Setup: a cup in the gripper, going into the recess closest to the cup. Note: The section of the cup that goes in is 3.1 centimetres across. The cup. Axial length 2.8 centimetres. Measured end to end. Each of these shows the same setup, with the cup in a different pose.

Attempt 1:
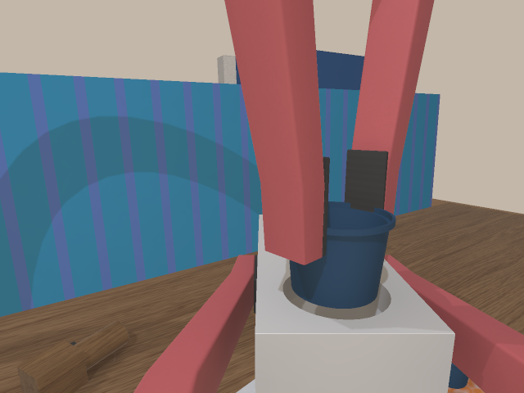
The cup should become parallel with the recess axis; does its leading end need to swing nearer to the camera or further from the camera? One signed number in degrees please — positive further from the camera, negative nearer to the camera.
0

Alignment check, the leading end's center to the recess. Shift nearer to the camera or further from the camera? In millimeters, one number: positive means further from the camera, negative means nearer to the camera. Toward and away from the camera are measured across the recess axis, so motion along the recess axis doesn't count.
2.2

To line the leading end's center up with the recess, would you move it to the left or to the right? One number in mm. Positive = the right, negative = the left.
0.7
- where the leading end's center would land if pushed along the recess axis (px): [333, 292]
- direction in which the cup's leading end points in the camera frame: [0.00, 0.98, 0.20]

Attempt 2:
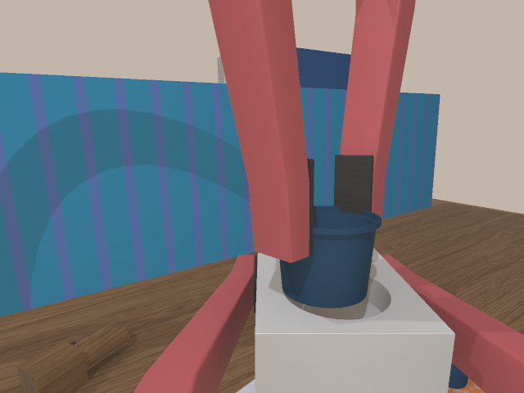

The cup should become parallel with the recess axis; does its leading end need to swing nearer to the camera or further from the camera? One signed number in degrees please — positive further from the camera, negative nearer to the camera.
3

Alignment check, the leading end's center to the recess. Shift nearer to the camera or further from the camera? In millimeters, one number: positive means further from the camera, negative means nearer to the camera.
1.2

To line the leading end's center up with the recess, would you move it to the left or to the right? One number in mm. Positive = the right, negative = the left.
4.2
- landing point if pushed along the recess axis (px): [323, 290]
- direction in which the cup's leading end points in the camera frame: [0.01, 0.99, 0.15]

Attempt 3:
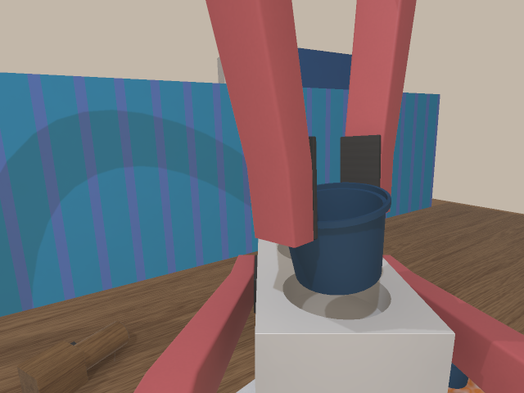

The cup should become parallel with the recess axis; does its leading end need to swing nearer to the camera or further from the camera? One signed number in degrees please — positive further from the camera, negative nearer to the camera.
-8

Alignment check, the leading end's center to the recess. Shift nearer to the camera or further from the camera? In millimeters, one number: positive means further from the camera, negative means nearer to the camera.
0.3

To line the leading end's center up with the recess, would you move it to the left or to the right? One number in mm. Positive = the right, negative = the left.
-0.4
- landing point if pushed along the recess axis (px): [336, 290]
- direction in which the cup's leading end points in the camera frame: [0.15, 0.94, 0.31]

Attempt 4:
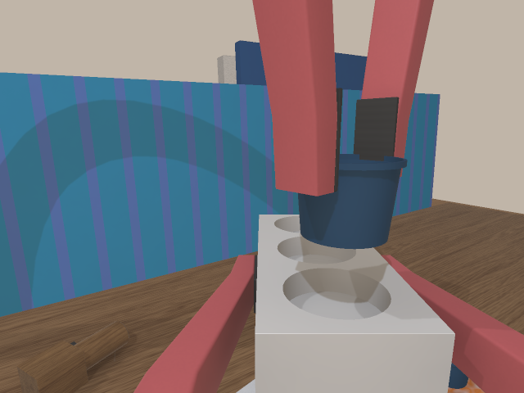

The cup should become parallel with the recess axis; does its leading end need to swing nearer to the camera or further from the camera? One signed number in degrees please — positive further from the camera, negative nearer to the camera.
0

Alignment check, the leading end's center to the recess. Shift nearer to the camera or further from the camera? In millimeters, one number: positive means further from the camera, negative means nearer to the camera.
-1.7

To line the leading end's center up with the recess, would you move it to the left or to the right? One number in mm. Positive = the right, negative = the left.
-1.8
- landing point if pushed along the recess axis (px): [340, 288]
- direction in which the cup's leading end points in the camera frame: [0.00, 0.98, 0.20]

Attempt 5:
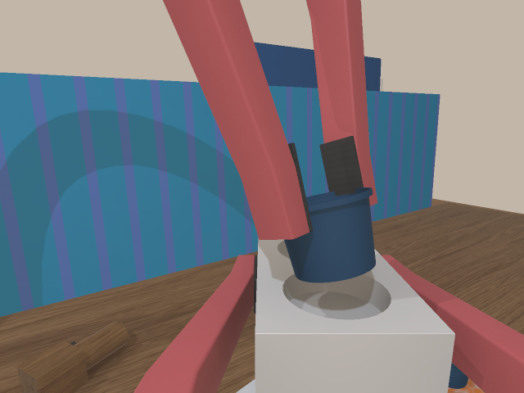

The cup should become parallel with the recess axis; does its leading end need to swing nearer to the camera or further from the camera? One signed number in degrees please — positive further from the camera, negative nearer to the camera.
6

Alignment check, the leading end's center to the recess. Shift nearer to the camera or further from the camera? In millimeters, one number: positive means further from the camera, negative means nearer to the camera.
-5.2

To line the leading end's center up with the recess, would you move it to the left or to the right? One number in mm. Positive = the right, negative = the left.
0.6
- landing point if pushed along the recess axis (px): [333, 283]
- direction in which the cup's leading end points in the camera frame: [0.21, 0.98, 0.05]

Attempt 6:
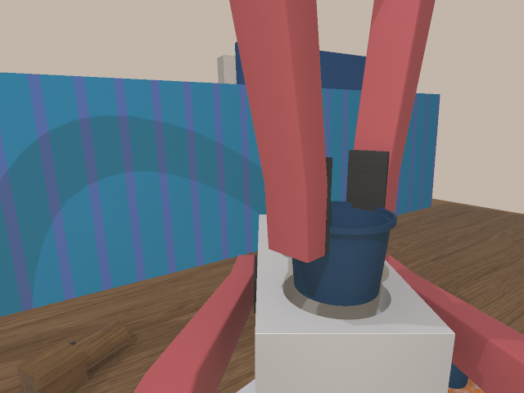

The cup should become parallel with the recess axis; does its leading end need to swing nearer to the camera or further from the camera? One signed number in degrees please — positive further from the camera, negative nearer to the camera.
0

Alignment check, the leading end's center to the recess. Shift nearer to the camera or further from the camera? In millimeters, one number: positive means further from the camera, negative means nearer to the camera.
0.0

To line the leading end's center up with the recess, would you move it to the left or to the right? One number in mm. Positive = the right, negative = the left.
0.0
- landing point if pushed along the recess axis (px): [335, 289]
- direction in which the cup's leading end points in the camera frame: [0.00, 0.98, 0.20]

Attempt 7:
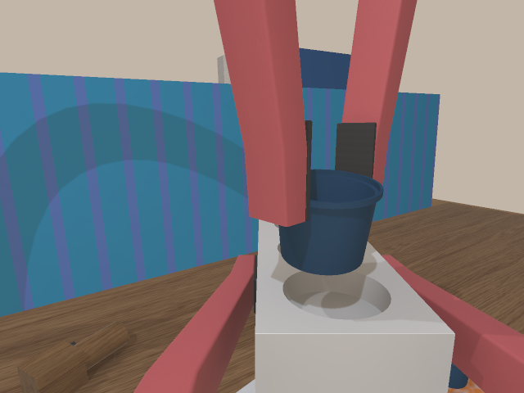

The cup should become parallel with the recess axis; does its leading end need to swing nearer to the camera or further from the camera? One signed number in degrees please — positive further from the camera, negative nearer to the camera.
-8

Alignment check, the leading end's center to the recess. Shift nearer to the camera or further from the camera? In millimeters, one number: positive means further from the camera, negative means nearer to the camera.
-3.8

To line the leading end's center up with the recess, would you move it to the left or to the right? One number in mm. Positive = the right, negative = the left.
5.7
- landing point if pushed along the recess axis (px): [319, 283]
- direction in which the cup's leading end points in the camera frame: [0.00, 0.94, 0.34]

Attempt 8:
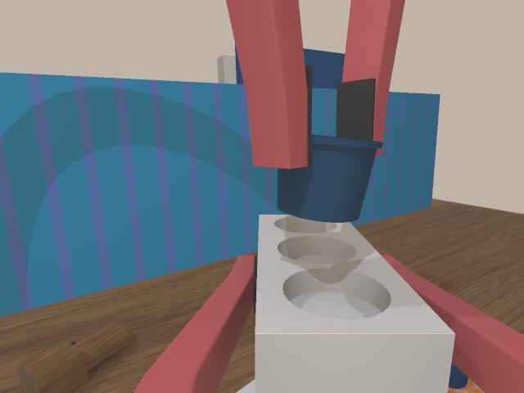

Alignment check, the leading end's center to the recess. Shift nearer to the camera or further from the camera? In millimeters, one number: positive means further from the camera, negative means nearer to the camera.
-6.5

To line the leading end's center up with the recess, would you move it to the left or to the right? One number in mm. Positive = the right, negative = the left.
7.7
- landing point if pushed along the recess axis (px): [315, 280]
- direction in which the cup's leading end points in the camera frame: [-0.09, 0.97, 0.21]
